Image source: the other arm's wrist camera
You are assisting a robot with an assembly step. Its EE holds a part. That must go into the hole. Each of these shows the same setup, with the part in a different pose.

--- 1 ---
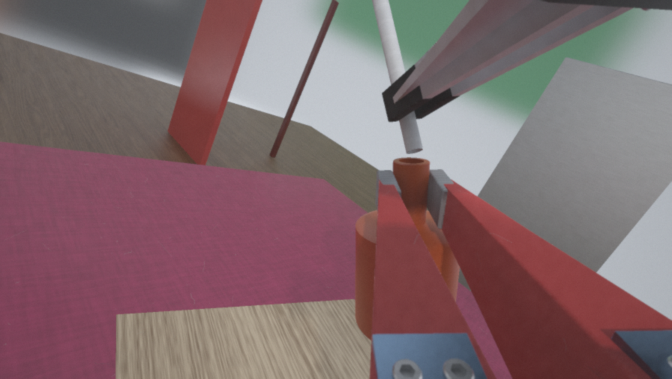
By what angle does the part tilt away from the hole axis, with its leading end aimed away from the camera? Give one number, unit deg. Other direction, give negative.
-24

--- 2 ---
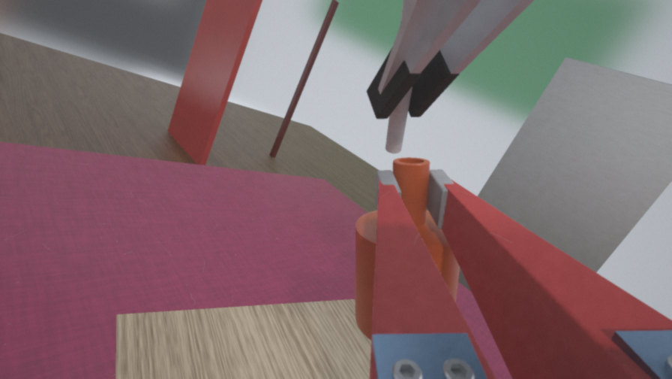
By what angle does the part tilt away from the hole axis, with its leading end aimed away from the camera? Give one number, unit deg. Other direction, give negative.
30
